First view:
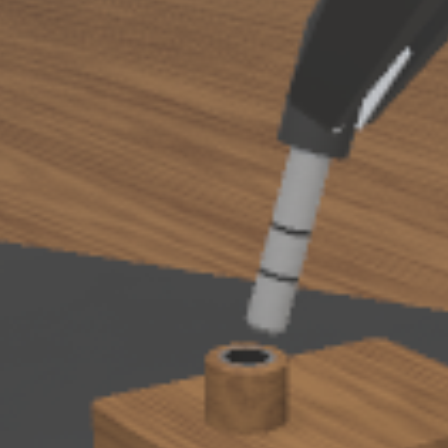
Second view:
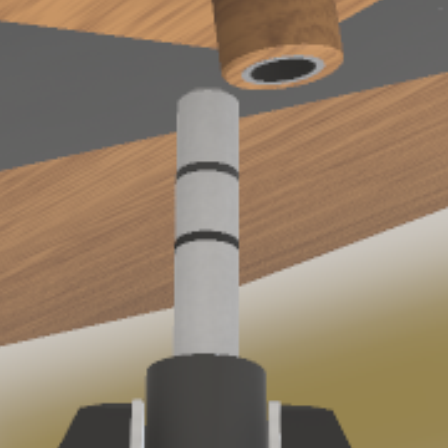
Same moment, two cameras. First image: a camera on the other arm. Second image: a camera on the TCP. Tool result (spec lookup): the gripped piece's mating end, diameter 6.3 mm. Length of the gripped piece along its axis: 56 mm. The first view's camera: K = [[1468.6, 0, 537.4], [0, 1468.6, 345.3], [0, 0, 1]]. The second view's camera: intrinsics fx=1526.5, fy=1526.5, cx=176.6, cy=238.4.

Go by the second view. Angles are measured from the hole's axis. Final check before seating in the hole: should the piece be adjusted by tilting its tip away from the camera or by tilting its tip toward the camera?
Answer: It should be adjusted by tilting its tip 11° toward the camera.
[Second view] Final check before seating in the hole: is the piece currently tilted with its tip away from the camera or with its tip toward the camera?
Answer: It is tilted with its tip 11° away from the camera.
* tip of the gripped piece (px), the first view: (264, 329)
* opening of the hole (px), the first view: (247, 356)
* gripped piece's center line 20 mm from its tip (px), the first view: (296, 209)
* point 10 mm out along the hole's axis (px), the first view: (248, 294)
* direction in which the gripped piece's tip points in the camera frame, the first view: [-0.29, 0.93, 0.22]
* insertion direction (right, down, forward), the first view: [-0.08, 0.94, 0.32]
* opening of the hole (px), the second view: (282, 70)
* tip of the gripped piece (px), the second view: (208, 97)
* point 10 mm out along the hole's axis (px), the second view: (295, 162)
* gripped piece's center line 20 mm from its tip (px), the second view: (206, 276)
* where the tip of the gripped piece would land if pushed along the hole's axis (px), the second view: (206, 79)
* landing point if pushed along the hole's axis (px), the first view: (264, 340)
